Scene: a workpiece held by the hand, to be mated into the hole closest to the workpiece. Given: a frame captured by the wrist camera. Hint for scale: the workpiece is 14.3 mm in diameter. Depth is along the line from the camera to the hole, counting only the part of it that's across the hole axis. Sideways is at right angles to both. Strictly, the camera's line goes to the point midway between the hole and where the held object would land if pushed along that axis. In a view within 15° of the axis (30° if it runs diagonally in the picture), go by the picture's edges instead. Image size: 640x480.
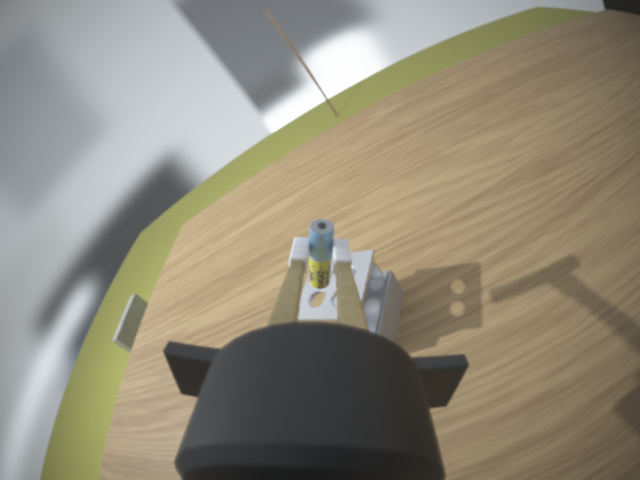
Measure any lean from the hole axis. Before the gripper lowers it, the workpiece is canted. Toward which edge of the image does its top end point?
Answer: Right
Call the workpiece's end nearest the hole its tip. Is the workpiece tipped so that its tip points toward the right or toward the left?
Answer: Its tip points toward the left.
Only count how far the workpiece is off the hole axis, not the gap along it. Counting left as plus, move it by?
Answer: -3.4 mm
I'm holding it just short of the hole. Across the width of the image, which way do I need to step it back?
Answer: To the right.
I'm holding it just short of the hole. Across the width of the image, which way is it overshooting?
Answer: To the left.
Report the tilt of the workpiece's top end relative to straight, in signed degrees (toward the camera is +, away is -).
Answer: +19°
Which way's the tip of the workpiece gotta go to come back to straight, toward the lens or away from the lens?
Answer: Toward
